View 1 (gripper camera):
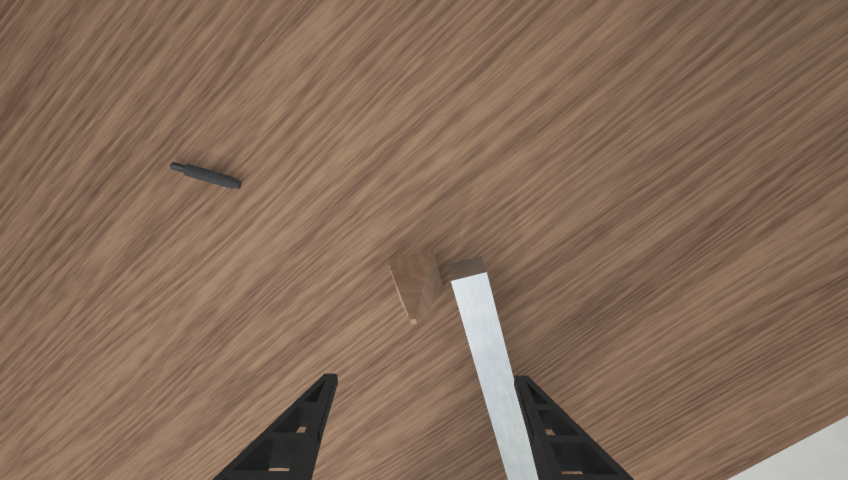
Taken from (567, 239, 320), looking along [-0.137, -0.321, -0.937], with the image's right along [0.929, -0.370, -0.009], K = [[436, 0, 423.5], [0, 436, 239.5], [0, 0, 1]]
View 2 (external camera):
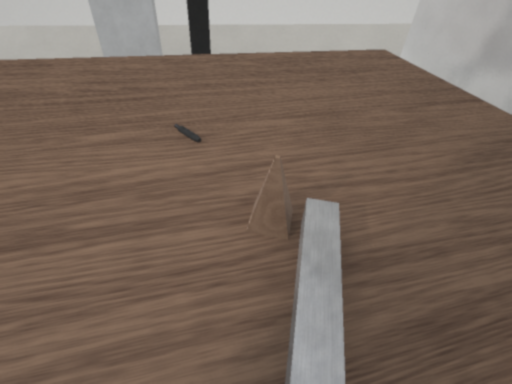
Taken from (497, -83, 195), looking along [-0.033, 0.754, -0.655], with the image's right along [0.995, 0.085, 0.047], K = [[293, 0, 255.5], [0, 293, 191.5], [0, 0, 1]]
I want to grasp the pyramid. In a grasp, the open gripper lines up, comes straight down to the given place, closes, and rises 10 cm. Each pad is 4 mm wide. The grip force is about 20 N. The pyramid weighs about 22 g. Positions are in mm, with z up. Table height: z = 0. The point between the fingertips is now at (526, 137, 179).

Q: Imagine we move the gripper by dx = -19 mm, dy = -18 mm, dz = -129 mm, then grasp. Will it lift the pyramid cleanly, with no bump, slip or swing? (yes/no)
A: no
